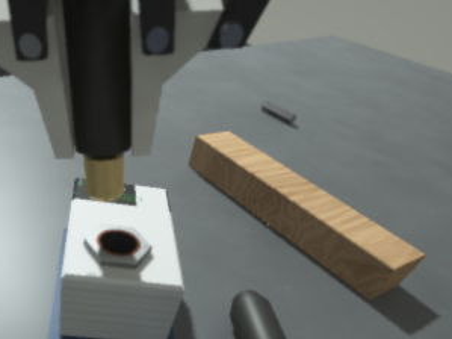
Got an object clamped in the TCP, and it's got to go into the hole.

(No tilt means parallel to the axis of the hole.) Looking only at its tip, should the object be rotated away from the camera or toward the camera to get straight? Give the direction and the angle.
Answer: Away from the camera, 10°

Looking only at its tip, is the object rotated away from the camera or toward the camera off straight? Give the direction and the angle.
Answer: Toward the camera, 10°

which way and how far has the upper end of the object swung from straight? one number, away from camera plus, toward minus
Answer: +10°

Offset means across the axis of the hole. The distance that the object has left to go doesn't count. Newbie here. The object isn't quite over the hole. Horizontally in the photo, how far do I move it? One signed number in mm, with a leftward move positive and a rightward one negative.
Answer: -6.3 mm

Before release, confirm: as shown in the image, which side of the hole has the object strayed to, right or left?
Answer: Left

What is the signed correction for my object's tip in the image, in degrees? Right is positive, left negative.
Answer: -10°

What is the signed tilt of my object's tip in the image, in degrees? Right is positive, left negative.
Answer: 10°

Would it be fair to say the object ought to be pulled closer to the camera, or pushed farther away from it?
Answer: pulled
